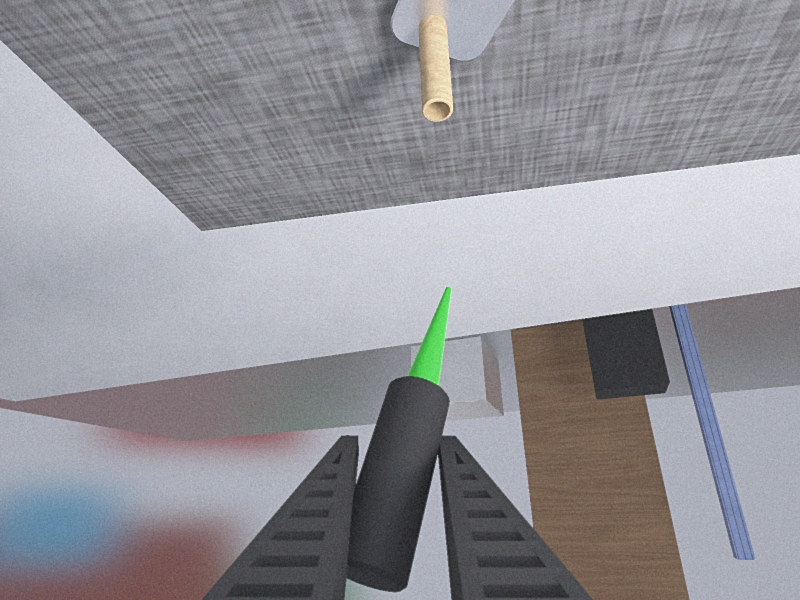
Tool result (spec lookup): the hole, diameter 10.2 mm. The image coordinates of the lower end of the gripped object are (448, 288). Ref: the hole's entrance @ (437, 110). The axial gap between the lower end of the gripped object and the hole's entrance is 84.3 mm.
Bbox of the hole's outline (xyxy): [425, 101, 450, 120]
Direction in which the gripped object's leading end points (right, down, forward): [0.26, -0.73, 0.64]
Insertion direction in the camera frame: [-0.02, -0.91, 0.41]
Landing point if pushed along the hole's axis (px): (436, 95)
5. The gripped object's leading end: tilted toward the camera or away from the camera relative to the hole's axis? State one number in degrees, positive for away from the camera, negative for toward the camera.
18.9
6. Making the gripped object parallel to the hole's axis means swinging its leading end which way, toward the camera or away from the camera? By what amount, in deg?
Toward, 18.9 degrees
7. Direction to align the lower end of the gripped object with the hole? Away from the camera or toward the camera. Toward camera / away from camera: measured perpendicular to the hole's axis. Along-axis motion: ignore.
Away
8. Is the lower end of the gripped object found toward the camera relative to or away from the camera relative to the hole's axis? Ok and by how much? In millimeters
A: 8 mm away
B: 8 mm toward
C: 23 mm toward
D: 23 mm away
B
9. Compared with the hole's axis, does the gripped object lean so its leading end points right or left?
Right
